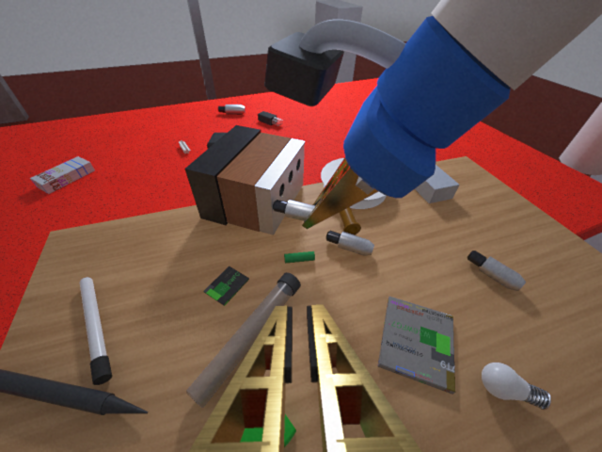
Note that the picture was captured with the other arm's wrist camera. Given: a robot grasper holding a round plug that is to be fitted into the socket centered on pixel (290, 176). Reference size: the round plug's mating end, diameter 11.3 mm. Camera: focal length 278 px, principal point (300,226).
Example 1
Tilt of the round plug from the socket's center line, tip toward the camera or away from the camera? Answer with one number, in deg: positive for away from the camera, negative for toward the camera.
-1

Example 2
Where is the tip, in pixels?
(274,205)

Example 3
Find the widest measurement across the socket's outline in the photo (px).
11 px

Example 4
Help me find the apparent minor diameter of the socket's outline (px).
3 px

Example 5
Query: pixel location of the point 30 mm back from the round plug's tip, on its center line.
(304,212)

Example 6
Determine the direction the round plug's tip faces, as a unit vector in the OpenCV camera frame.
[-0.95, -0.24, 0.21]

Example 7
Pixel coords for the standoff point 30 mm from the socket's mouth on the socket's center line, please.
(318,182)

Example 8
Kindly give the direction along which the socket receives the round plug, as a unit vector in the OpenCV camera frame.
[-0.94, -0.25, 0.22]

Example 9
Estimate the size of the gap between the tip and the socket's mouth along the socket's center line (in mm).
0.2 mm

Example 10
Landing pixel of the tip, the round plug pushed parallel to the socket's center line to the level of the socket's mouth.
(274,204)
